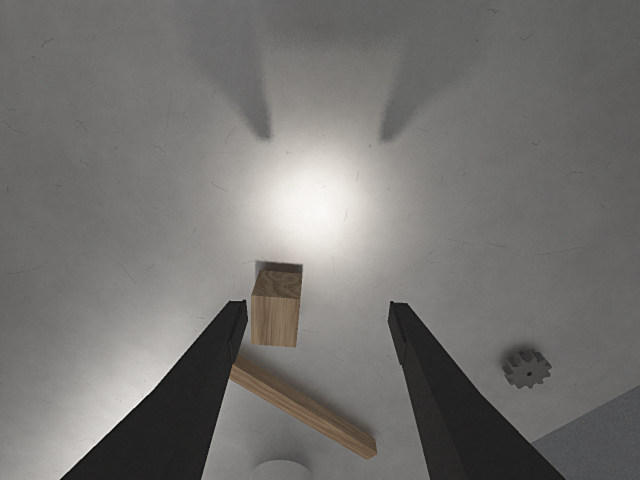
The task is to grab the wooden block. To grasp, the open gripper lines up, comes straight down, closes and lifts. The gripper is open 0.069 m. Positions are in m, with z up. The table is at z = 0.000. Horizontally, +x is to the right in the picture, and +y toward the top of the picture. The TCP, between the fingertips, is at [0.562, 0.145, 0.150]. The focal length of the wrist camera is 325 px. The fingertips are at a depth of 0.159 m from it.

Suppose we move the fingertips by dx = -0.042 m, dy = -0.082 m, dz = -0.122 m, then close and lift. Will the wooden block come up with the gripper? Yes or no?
Yes

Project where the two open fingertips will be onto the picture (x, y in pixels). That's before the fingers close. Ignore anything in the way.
[237, 300] and [311, 301]
